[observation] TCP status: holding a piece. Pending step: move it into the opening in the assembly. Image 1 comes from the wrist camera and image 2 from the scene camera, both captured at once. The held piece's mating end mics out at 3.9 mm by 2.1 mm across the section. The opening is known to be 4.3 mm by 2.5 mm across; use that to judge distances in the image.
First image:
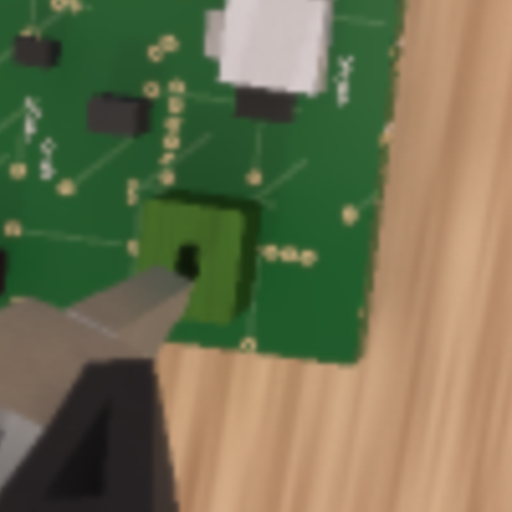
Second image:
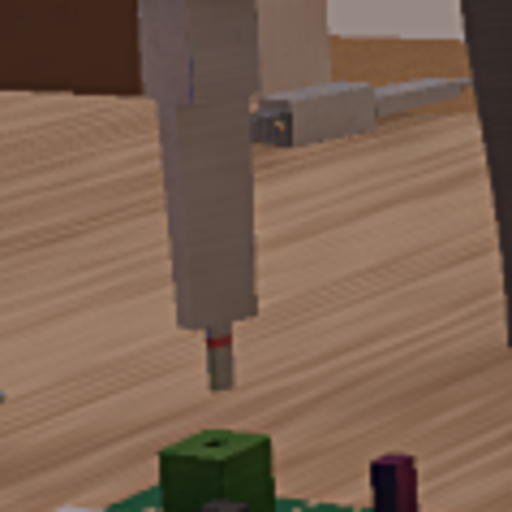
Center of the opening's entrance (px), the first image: (187, 262)
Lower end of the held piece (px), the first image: (175, 304)
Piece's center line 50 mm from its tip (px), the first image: (16, 414)
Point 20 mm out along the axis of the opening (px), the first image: (137, 293)
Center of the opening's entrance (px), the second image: (214, 443)
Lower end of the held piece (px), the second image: (222, 388)
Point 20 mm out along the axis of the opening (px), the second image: (205, 293)
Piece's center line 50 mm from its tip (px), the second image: (197, 13)
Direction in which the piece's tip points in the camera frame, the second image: [0.06, 1.00, 0.06]
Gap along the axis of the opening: 6.4 mm
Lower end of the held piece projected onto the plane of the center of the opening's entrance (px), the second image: (225, 436)
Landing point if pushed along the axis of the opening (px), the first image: (190, 293)
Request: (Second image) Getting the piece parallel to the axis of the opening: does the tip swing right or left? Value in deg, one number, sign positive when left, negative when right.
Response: 0
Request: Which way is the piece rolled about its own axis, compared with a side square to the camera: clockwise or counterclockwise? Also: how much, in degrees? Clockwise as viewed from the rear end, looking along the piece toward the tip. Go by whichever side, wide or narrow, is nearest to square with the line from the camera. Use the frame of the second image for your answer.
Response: Hard to tell from this view: somewhere between 9° counterclockwise and 77° counterclockwise. A closer look or another angle would help.
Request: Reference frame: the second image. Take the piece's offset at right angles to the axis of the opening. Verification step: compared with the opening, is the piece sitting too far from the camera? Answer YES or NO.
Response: YES
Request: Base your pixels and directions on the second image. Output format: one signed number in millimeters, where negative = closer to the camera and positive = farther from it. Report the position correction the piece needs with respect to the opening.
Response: -3.1
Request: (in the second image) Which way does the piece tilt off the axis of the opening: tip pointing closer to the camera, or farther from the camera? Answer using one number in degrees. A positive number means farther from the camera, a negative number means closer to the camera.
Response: 0
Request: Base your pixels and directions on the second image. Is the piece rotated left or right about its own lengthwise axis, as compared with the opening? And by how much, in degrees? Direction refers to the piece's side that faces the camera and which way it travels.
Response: Hard to tell from this view: somewhere between 41° left and 8° left. A closer look or another angle would help.
